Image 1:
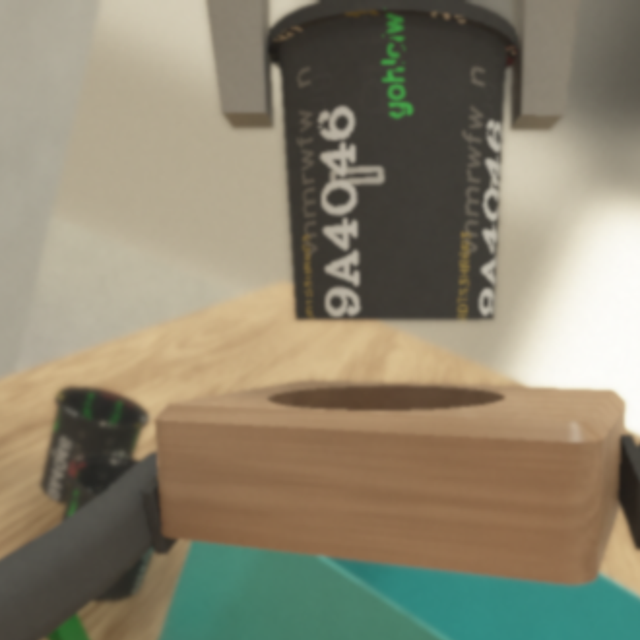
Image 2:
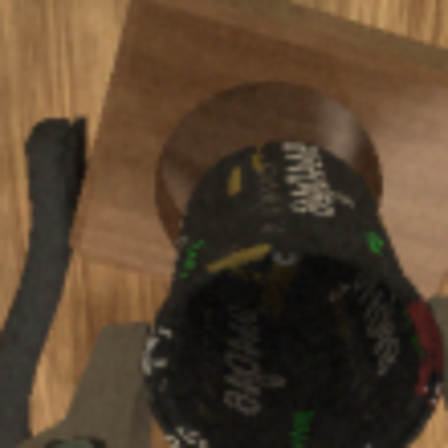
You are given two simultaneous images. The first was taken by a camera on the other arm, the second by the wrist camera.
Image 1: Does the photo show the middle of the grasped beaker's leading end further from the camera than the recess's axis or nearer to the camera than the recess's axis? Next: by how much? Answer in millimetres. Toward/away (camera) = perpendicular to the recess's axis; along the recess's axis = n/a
Nearer, 2.0 mm

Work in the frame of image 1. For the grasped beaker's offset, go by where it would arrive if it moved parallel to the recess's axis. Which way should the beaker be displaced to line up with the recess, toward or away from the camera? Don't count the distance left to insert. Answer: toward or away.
away

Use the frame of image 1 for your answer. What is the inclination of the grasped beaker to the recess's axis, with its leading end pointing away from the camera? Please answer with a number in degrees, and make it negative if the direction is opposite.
0

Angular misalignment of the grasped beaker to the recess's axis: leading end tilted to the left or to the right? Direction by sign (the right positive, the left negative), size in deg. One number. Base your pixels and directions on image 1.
0
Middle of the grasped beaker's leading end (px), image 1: [394, 320]
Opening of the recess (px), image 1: [386, 396]
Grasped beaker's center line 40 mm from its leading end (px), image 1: [392, 49]
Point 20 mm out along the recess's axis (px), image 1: [385, 272]
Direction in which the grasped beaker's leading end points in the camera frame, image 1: [0.00, 0.98, 0.19]
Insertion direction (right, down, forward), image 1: [0.00, 0.98, 0.19]
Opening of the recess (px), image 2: [268, 192]
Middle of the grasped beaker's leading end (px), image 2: [280, 233]
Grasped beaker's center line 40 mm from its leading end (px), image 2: [293, 374]
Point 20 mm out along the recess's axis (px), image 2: [272, 243]
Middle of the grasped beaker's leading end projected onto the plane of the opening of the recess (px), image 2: [277, 202]
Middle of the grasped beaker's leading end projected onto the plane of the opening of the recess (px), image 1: [395, 397]
